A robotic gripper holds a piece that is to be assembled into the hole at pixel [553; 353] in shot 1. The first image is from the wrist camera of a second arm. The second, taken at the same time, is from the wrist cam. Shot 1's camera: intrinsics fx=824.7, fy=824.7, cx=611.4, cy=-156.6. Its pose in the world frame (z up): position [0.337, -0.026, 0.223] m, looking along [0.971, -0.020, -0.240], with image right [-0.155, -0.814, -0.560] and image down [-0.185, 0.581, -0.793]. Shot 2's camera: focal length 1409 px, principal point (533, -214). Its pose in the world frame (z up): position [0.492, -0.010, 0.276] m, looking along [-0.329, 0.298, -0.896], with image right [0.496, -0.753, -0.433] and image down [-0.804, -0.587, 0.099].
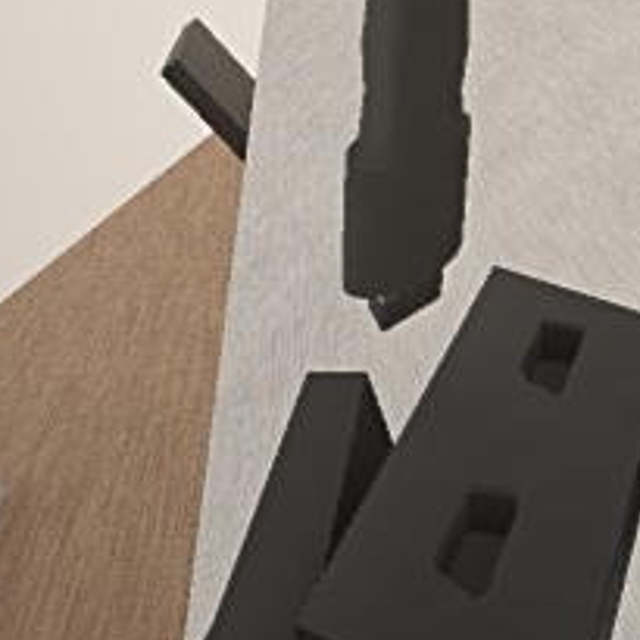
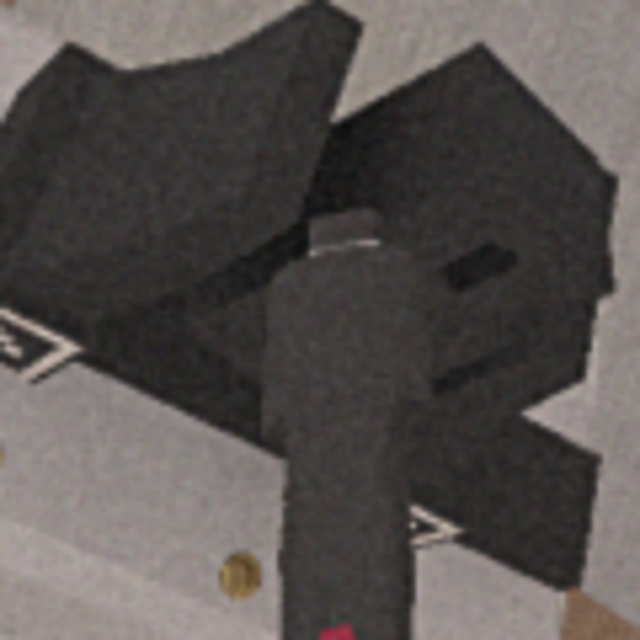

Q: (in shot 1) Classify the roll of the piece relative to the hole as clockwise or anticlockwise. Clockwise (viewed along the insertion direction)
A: clockwise

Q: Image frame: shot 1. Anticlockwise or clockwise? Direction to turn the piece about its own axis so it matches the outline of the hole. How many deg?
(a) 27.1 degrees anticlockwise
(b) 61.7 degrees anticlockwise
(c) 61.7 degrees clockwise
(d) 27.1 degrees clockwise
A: a

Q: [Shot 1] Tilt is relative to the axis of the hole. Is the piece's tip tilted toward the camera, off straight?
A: Yes.

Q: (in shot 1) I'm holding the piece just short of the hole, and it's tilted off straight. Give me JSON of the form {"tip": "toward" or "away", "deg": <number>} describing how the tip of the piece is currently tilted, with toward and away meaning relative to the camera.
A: {"tip": "toward", "deg": 3.8}

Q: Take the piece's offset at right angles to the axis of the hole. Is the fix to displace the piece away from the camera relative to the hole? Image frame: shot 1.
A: No

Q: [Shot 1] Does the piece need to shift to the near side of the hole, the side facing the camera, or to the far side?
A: near

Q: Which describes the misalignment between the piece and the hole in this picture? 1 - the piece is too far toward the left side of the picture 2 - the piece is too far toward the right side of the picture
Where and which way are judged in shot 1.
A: 1

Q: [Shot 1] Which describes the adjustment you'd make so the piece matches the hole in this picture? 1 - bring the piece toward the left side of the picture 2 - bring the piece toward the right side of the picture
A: 2

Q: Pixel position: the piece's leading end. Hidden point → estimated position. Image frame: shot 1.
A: (402, 303)

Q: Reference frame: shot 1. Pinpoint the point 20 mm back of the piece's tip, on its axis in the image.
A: (411, 130)

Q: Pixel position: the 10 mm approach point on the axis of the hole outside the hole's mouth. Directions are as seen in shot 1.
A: (559, 276)

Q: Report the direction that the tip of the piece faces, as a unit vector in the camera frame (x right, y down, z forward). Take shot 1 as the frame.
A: [-0.11, 0.96, 0.25]

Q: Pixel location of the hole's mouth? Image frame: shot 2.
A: (478, 269)

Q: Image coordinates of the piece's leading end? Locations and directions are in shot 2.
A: (347, 227)

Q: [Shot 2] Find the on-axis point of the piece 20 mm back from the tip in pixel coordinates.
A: (347, 437)

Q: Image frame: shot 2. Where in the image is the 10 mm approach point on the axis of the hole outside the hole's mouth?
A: (480, 365)

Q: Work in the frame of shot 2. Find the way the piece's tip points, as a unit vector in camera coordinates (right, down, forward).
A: [-0.11, -0.52, 0.85]

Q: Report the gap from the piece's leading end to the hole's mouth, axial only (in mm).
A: 3.5

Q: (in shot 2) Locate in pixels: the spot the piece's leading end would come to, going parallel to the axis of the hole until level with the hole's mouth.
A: (349, 195)

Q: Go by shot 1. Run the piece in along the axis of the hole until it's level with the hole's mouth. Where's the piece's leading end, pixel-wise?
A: (402, 329)
